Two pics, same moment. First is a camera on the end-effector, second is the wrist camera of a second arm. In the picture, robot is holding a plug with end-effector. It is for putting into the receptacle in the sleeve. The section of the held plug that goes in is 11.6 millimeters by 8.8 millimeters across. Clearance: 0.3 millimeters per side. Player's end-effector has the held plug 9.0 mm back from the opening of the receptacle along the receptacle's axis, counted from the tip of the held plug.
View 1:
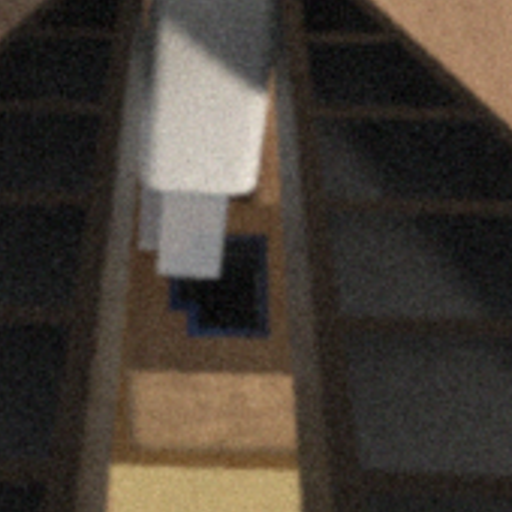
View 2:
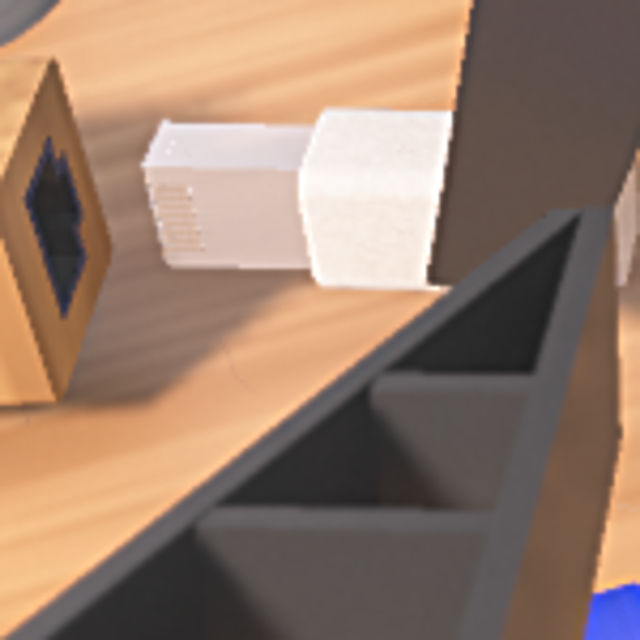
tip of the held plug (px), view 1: (188, 235)
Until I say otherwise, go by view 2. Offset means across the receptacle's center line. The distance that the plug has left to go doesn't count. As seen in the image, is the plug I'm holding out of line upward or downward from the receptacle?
upward
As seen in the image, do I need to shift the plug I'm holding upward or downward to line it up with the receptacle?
downward
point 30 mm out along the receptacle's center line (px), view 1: (233, 113)
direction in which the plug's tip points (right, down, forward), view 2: [-0.99, -0.03, 0.13]
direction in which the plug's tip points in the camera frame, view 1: [-0.03, 0.75, 0.66]
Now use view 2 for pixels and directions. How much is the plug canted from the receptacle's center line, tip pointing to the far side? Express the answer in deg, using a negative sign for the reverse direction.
1
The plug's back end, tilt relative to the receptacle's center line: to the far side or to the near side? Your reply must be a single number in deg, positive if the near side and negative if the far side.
1
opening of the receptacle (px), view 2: (56, 228)
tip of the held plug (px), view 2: (162, 194)
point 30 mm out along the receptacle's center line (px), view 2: (378, 214)
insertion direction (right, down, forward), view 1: [0.03, 0.73, 0.69]
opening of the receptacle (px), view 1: (228, 283)
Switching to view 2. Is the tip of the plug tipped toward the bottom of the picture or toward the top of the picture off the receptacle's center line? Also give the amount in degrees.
up, 4 deg
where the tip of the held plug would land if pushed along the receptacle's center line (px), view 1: (188, 282)
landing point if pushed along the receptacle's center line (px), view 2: (68, 198)
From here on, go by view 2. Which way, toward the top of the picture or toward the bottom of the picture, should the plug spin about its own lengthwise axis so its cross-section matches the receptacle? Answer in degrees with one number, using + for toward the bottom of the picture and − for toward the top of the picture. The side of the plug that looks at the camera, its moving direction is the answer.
0
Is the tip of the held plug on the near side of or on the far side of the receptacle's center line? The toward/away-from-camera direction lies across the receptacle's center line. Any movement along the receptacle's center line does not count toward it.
far side
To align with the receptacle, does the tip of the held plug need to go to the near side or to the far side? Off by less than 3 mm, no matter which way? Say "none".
near side
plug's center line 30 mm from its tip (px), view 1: (207, 43)
